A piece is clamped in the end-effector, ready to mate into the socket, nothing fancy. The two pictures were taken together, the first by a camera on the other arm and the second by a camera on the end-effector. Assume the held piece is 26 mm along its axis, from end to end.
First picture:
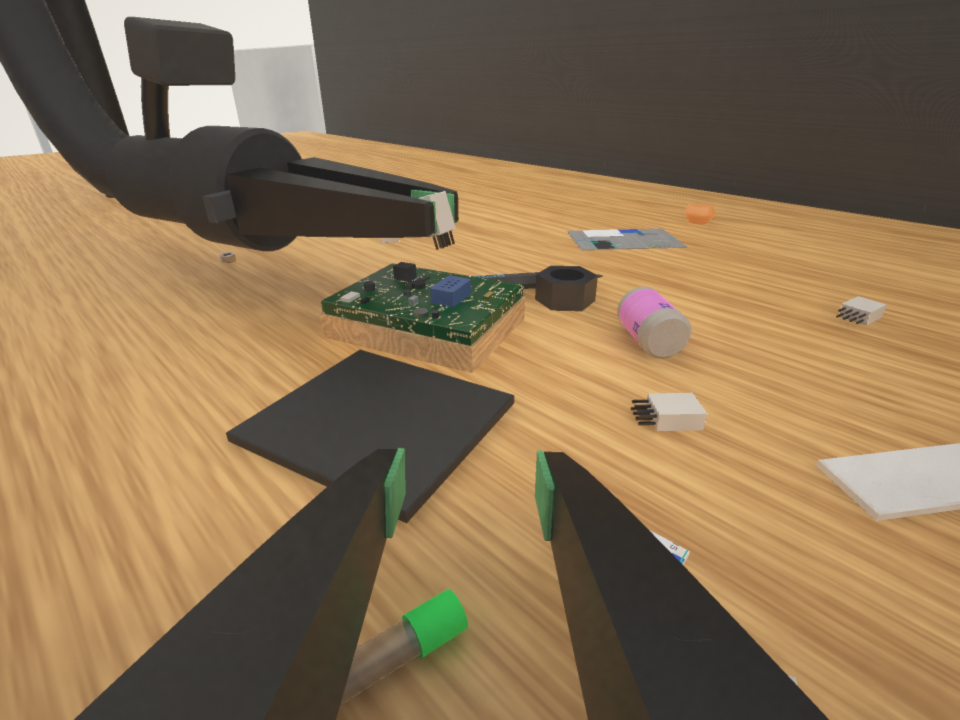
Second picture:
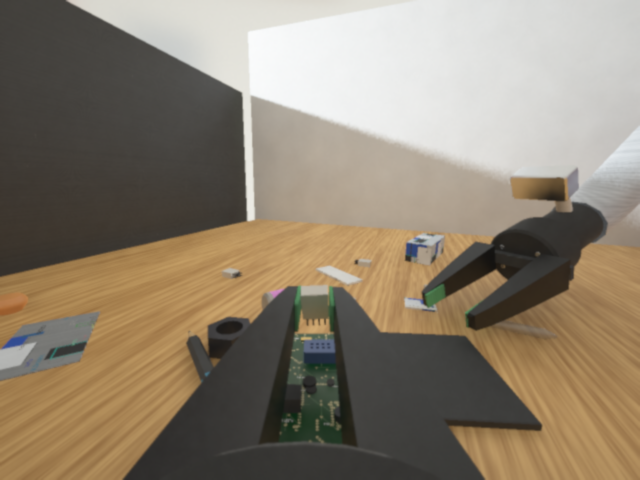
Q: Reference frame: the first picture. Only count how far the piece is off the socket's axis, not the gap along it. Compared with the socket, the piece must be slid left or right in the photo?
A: Right

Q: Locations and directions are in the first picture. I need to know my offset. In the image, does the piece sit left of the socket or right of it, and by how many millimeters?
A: Left of it, 1.9 mm

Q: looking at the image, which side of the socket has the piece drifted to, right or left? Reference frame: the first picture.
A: left

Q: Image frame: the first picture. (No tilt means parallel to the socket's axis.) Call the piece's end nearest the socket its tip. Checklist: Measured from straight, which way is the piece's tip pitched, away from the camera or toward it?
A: The tip is pitched 13° toward the camera.

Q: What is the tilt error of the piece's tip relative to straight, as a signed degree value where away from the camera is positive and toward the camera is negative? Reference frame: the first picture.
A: -13°

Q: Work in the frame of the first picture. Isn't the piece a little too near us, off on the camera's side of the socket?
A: No

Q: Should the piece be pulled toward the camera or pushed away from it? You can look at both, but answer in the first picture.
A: pulled

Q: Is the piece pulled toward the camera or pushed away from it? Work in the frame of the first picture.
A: pushed

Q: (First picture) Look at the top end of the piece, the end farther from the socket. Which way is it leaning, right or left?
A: Left

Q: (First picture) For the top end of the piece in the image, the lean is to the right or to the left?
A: left

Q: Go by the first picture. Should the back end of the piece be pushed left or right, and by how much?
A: Right, 14°
